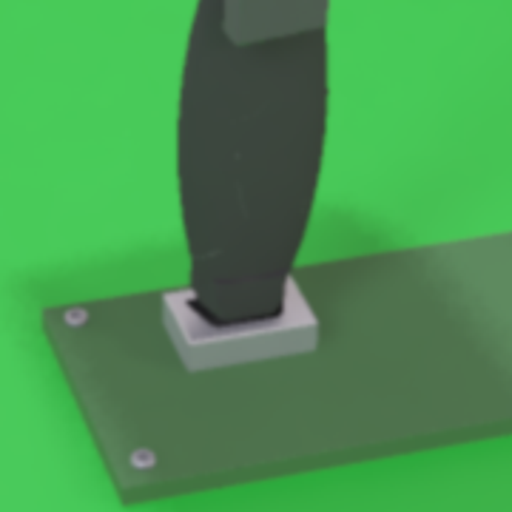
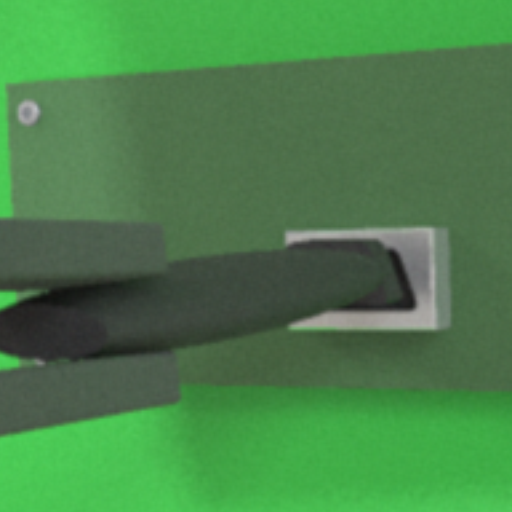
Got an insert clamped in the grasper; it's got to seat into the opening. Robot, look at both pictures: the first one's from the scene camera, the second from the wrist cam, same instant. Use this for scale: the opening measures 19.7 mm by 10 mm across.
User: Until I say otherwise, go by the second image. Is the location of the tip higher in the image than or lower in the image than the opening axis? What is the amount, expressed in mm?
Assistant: Higher, 2.0 mm
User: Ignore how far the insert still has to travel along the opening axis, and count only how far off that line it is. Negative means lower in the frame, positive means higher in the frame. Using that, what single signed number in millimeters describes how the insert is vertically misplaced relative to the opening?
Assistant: +2.0 mm
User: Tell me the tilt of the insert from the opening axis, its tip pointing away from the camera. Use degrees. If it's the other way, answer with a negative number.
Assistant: -1.0
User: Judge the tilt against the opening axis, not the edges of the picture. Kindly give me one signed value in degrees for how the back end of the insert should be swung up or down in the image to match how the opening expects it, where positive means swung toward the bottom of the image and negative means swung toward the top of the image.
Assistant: -2.5°
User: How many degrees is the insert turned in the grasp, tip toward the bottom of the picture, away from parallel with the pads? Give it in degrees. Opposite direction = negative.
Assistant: -4.3
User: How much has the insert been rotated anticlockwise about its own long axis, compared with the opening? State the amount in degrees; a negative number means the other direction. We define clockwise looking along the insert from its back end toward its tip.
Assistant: -0.9
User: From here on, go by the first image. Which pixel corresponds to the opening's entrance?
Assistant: (240, 307)
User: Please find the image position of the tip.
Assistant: (243, 305)
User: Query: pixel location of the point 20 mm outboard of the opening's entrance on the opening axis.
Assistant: (245, 220)
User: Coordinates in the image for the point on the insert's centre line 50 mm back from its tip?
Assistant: (255, 74)
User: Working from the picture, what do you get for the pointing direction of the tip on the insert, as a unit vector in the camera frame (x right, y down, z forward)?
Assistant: [-0.01, 0.90, 0.44]
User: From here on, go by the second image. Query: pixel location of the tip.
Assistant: (353, 267)
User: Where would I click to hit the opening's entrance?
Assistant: (358, 280)
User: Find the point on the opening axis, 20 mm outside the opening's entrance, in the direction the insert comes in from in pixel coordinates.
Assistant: (298, 287)
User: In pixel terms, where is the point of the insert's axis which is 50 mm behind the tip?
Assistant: (173, 305)
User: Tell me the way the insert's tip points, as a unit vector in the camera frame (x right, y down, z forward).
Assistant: [0.40, -0.12, 0.91]
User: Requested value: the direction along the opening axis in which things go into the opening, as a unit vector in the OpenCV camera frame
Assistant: [0.39, -0.07, 0.92]
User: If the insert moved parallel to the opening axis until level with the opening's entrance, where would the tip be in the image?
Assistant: (359, 267)
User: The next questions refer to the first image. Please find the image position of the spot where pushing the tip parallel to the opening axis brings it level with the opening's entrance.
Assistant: (242, 314)
